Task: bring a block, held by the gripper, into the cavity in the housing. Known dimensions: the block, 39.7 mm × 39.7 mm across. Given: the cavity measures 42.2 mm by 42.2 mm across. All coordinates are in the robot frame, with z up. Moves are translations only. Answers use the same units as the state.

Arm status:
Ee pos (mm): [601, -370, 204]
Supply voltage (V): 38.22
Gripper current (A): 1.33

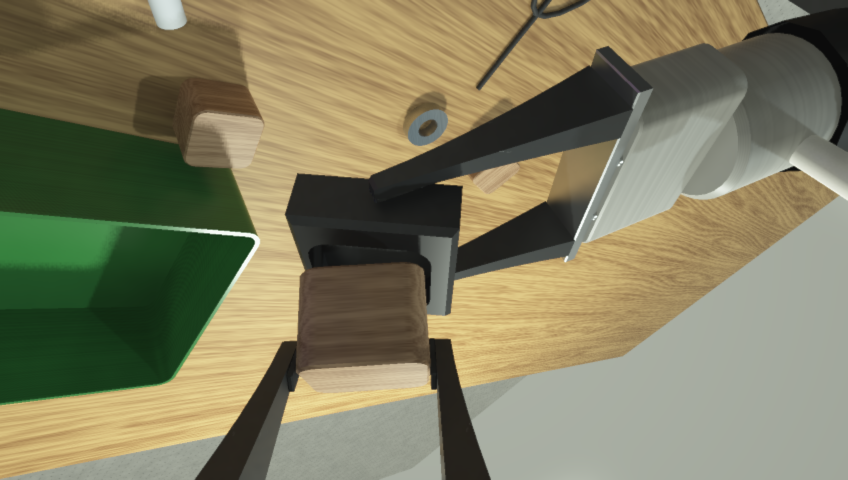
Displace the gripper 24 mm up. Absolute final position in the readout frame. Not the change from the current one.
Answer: [601, -370, 228]
